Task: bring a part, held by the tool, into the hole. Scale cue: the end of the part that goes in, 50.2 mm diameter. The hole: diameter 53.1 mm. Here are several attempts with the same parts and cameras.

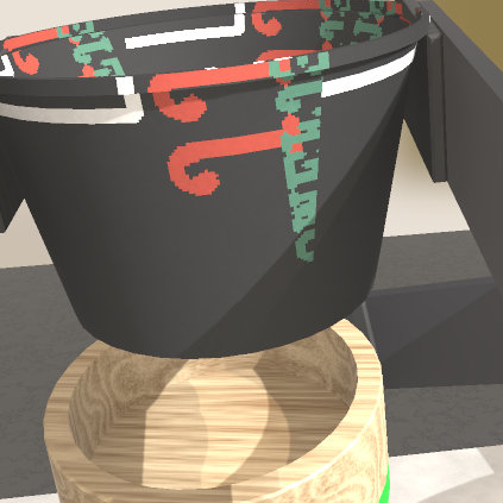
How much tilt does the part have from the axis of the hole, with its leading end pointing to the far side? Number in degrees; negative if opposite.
-4
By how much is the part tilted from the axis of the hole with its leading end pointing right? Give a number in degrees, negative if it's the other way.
-1
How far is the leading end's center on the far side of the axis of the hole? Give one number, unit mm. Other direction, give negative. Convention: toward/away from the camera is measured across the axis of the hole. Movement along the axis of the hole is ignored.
-6
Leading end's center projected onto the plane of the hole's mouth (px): (242,395)
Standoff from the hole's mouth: 24 mm

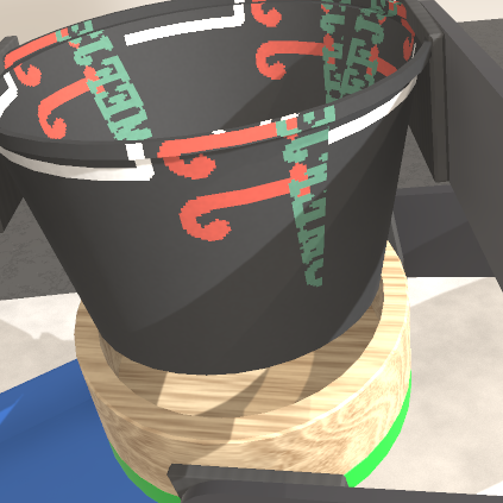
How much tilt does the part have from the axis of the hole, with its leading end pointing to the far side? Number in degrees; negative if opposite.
-11
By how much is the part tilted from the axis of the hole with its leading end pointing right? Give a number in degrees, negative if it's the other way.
-2
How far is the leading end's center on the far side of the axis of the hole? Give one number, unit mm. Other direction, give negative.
-4
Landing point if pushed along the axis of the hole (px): (243,311)
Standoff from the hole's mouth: 9 mm

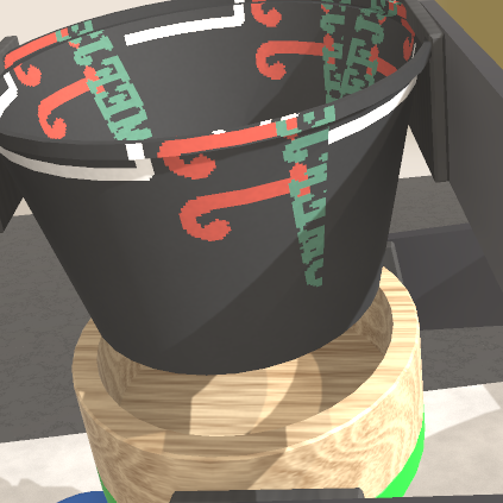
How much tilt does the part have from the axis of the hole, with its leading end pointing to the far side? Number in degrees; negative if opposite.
0
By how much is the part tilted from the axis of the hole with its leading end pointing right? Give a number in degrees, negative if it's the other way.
0
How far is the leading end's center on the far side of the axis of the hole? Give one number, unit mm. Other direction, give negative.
0
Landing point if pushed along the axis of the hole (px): (244,325)
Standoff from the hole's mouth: 10 mm

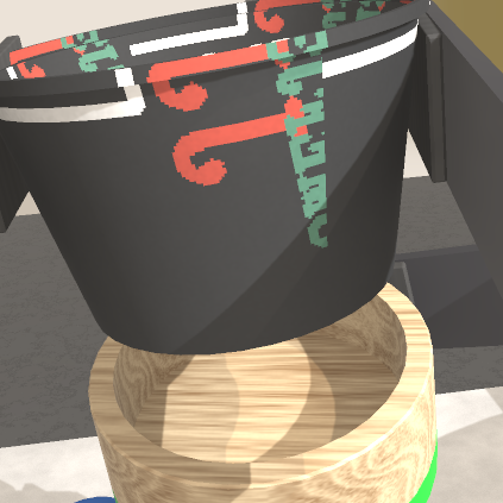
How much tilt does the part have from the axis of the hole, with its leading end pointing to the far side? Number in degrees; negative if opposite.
-10
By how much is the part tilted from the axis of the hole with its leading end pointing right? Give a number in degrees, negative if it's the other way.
2
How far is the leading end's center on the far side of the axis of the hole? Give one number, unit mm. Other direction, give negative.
-4
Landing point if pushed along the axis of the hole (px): (258,364)
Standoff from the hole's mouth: 19 mm

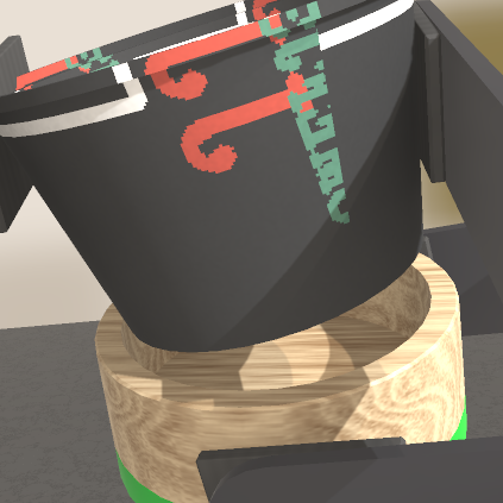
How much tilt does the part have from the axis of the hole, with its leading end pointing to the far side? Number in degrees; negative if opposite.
-3
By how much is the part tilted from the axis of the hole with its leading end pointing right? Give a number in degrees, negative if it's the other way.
10
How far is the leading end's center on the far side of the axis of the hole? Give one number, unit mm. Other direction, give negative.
-3
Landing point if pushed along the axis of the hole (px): (279,310)
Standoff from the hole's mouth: 8 mm

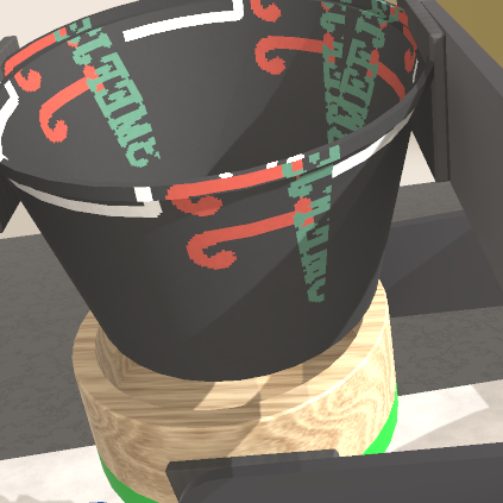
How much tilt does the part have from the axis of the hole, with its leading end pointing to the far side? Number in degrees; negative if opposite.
7
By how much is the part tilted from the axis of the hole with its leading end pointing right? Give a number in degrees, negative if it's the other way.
-1
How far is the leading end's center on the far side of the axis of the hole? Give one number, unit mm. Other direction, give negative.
-9
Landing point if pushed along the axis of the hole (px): (249,339)
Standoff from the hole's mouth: 14 mm
